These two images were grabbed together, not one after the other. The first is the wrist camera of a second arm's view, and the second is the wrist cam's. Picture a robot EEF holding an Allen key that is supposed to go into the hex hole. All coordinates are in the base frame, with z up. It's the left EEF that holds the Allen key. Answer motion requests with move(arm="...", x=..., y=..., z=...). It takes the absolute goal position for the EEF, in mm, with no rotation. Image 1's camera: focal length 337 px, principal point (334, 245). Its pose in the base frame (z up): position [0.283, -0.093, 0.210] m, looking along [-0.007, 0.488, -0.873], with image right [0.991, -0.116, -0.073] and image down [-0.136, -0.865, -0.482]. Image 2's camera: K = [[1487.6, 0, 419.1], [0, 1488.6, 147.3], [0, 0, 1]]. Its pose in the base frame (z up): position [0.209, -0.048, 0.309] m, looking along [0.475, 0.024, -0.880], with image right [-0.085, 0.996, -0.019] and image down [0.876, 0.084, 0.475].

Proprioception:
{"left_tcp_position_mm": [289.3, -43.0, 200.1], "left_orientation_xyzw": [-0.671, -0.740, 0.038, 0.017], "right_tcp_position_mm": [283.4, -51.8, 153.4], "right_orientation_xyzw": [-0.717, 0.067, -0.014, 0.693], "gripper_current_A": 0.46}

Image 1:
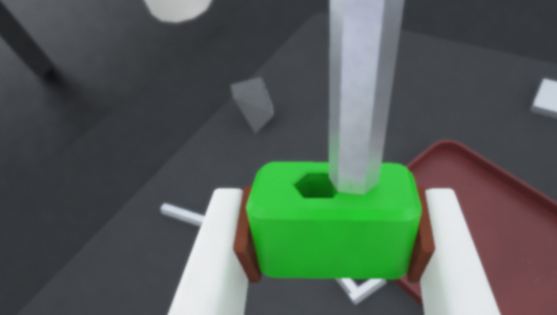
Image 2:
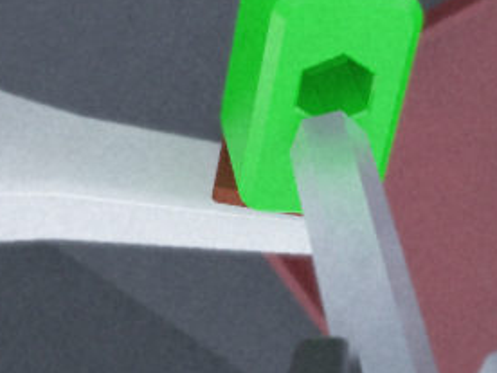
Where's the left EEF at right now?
[289.3, -43.0, 200.1]
